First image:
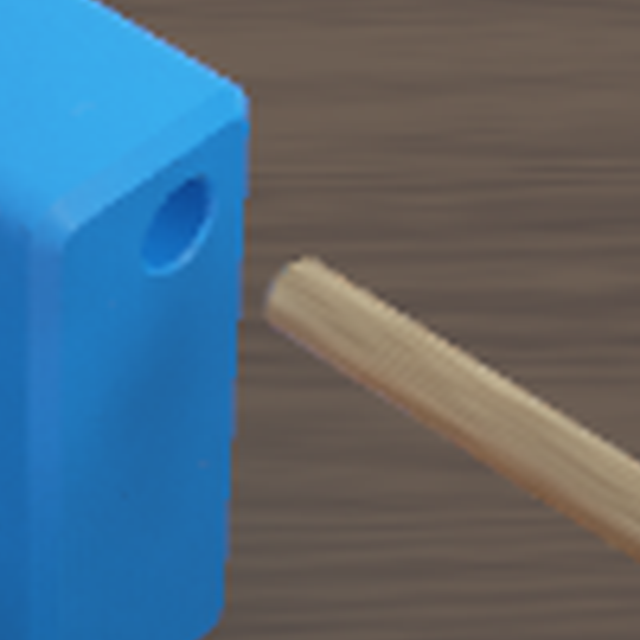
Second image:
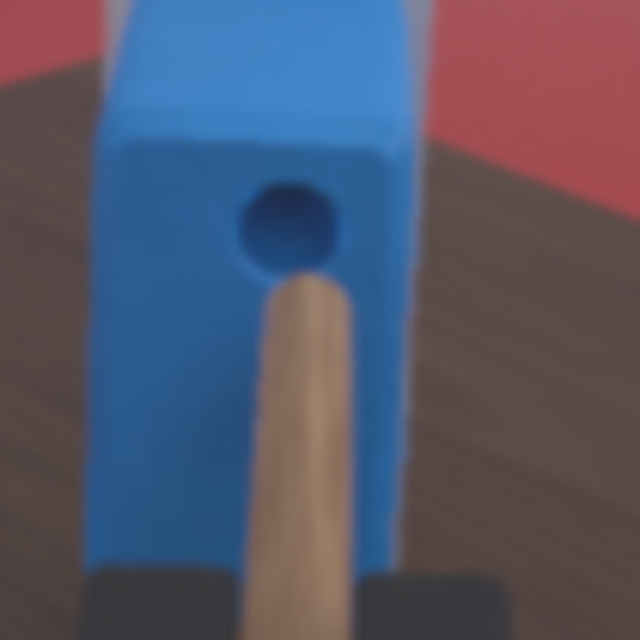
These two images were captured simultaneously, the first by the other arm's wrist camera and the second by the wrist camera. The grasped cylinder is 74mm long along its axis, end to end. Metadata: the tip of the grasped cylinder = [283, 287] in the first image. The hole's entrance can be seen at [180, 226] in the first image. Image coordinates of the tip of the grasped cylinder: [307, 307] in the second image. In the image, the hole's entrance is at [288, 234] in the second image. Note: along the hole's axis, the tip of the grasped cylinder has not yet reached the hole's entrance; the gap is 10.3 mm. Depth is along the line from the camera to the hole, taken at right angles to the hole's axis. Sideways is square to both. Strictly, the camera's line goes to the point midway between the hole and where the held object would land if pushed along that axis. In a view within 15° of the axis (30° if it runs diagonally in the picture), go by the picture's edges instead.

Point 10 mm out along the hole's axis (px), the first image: [266, 281]
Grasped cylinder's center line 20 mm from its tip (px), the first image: [463, 401]
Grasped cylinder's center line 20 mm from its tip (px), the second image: [303, 427]
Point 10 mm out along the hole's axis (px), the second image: [285, 285]
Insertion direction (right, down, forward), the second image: [-0.01, -0.28, 0.96]
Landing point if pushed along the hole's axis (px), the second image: [309, 253]
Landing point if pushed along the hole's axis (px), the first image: [194, 230]

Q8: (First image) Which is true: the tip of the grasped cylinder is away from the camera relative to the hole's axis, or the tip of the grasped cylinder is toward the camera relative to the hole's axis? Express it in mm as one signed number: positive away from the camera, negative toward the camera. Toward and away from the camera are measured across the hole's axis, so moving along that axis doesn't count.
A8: +2.5
